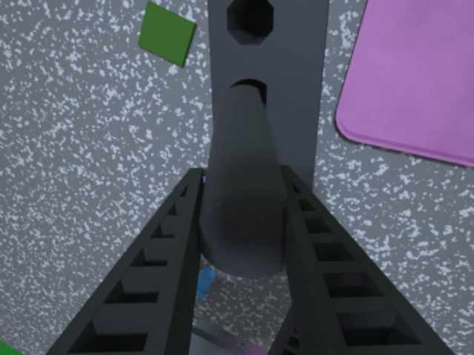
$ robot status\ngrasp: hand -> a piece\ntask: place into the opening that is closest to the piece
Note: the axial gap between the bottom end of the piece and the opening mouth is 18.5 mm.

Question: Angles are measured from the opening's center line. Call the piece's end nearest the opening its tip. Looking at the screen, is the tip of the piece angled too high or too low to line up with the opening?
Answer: Too high
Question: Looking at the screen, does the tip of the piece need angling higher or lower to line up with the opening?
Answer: Lower
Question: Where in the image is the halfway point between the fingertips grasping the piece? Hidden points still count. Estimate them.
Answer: (239, 189)
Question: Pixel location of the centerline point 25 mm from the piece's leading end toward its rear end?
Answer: (244, 125)
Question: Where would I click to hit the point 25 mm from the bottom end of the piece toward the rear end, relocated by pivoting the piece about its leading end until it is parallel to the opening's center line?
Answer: (231, 122)
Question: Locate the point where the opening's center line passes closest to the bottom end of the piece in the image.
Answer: (242, 113)
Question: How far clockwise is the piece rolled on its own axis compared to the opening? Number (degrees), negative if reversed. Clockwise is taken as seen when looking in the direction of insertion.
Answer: 0
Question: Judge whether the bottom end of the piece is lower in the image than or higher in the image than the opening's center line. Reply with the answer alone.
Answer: higher
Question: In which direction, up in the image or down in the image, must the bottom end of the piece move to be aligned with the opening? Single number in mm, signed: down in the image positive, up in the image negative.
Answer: 1.5
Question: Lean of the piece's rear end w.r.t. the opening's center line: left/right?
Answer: right
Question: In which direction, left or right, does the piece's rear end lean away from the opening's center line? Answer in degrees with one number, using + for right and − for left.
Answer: 15
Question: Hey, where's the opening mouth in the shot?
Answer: (249, 106)
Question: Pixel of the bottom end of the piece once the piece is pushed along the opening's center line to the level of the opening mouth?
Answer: (250, 104)
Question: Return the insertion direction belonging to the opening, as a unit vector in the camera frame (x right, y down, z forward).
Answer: [0.25, -0.40, 0.88]
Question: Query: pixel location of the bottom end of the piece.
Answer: (243, 111)
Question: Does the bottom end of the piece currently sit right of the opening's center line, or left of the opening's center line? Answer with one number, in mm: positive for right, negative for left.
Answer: 0.1
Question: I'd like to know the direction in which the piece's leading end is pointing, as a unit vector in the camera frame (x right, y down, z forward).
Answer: [-0.01, -0.47, 0.88]
